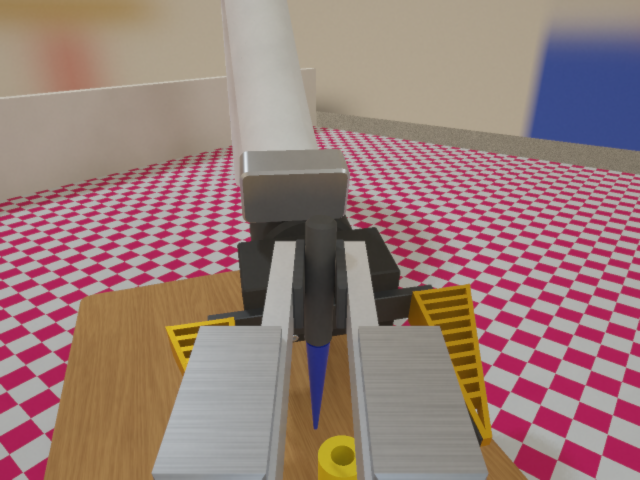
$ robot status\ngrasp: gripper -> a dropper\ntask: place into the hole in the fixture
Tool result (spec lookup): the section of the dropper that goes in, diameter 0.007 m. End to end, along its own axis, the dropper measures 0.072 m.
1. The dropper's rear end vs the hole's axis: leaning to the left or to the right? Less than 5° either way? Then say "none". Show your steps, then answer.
Tip at x=315, y=427
50 mm back along its center line: x=319, y=294
If it were straight, that would be at x=314, y=291
The difference has a component of 5.2 px to the right
At about 3.73 px/mm, that's 5.2 / 3.73 = 1.4 mm
Its rear end leans asin(1.4 / 50) = 2° that way, so its tip points to the left
Final answer: none
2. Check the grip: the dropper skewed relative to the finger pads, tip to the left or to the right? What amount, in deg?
1° left
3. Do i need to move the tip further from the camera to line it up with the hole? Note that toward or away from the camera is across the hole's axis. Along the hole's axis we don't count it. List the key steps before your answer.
Tip at x=315, y=427, hole at x=342, y=455
Gap along the axis ≈ 9.0 mm
Pushed straight in, it lands at x=315, y=448
Its miss has a component of 6.6 px further from the camera
Scale that way ≈ 2.62 px/mm
Offset = 6.6 / 2.62 = 2.5 mm
Final answer: no
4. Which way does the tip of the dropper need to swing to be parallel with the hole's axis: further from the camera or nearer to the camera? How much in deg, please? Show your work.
If it were straight, the dropper would be seen about 43° from end-on
It's seen about 41° from end-on
Its rear end leans 43 - 41 = 2° nearer to the camera, so its tip points further from the camera
Final answer: 2° nearer
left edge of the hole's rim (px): x=330, y=455
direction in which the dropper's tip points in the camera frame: [-0.02, 0.90, 0.44]
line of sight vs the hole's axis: 40°
